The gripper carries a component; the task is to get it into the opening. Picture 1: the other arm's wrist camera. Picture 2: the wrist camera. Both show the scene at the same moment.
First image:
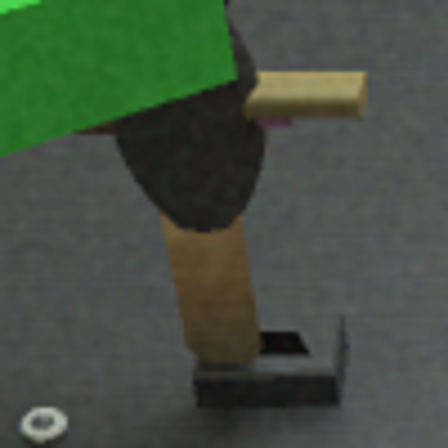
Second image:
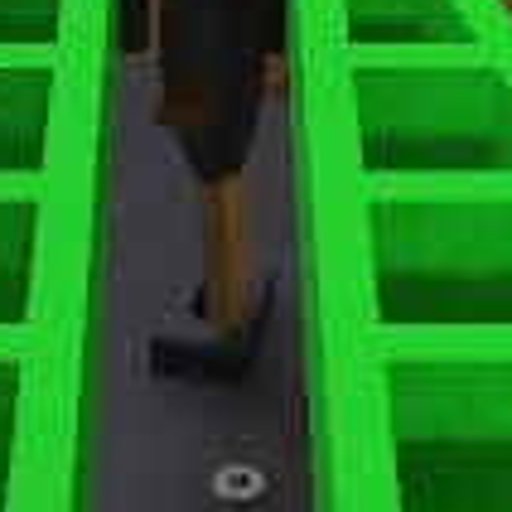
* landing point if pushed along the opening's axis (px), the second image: (228, 324)
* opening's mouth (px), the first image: (268, 343)
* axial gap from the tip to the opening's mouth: 0.2 mm
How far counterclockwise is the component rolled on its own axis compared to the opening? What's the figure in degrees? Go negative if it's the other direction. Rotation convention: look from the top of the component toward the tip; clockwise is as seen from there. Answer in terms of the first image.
-1
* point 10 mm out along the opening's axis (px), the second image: (214, 201)
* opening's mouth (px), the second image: (214, 299)
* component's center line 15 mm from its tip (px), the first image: (205, 223)
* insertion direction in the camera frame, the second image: [0.00, 0.91, 0.42]
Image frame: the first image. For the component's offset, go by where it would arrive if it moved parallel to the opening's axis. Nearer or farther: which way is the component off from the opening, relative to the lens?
Nearer
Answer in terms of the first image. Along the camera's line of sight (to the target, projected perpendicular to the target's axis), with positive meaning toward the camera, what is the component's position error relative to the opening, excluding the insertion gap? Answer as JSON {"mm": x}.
{"mm": 1.2}
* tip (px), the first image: (229, 358)
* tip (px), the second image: (228, 322)
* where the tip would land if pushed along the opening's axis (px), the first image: (229, 359)
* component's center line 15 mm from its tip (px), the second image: (220, 171)
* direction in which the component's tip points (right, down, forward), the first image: [0.01, 0.72, 0.69]
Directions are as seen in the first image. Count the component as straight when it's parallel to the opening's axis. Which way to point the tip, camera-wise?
Away from the camera.
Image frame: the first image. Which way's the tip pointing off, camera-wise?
Toward the camera.
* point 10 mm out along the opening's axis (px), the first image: (252, 258)
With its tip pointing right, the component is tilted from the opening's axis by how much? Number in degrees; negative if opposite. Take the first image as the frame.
-1
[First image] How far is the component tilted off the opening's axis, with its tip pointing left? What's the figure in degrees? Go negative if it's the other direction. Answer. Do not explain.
1
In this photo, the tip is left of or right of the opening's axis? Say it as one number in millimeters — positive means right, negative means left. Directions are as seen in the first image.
-3.6
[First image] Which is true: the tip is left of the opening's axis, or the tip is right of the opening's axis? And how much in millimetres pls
3.6 mm left
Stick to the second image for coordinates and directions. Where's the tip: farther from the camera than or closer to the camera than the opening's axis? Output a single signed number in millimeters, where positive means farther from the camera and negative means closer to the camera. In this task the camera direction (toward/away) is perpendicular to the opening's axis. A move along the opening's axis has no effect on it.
-3.6
